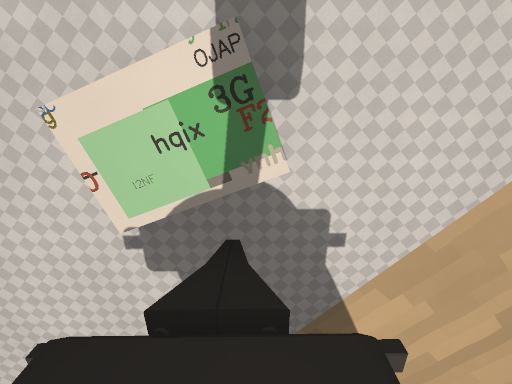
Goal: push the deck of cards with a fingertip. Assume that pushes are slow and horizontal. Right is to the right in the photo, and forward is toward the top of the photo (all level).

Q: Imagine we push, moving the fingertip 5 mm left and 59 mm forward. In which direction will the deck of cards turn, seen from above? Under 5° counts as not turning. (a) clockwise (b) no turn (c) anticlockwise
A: c

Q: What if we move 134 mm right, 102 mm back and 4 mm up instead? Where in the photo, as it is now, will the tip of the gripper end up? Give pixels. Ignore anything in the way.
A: (424, 373)

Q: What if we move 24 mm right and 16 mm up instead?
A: (277, 269)
